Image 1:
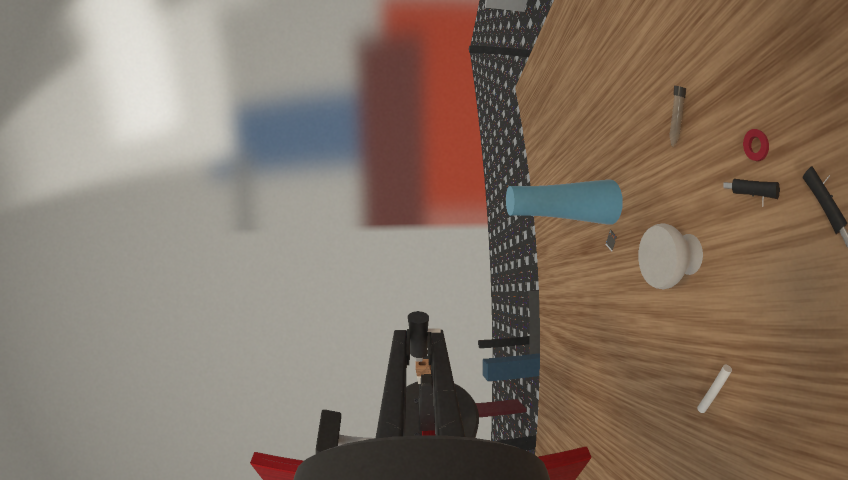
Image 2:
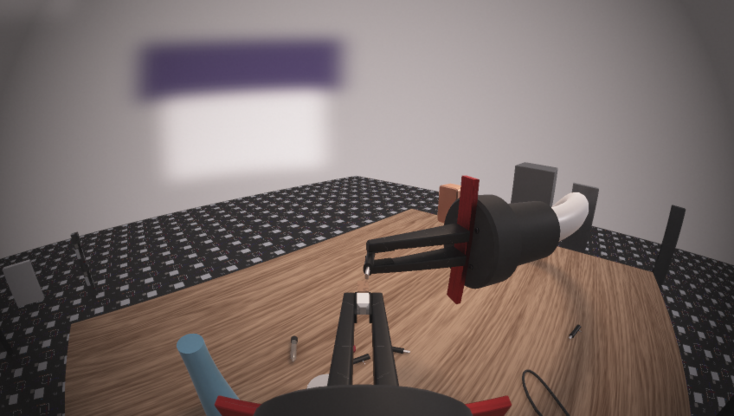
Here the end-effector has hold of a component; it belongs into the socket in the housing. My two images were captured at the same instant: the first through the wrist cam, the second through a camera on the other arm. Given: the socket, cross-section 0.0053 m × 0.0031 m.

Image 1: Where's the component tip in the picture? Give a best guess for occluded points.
(419, 359)
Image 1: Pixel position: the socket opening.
(422, 363)
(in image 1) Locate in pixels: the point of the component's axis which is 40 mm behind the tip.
(418, 326)
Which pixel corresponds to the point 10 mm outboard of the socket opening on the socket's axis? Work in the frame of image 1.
(421, 355)
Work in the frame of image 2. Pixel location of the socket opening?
(363, 286)
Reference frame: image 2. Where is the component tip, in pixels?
(366, 276)
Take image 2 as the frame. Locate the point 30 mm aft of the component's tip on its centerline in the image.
(370, 256)
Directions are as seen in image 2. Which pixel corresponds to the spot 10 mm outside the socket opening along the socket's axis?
(363, 277)
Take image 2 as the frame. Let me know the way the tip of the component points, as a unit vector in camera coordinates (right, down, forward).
[-0.11, 0.28, -0.96]
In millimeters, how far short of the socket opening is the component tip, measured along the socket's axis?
8 mm
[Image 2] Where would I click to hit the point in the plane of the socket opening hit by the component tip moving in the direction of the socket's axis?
(366, 284)
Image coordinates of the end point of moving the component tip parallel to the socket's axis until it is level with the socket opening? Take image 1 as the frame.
(420, 366)
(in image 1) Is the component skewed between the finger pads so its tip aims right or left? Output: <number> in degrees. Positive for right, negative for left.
0
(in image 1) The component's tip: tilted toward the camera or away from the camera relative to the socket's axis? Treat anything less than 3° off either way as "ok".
away
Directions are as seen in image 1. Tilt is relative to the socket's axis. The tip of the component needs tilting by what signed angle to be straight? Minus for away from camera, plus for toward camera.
+7°
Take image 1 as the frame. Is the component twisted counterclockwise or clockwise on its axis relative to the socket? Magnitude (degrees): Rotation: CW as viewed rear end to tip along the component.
Unclear from this view: probably between 15° clockwise and 18° counterclockwise. I'd look again from closer, or from another side.
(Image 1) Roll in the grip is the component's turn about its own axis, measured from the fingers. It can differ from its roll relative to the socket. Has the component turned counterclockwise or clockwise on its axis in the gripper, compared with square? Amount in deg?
Can't tell exactly from this view: somewhere between 18° clockwise and 15° counterclockwise. I'd look again from closer, or from another side.
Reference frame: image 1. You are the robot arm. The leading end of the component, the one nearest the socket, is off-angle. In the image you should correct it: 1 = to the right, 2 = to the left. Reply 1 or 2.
1
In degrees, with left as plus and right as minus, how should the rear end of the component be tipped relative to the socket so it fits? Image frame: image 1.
+3°
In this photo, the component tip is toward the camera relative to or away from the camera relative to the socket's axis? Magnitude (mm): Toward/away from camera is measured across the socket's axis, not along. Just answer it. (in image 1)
toward, 2 mm
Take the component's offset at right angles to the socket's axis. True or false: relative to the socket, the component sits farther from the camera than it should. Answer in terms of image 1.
False
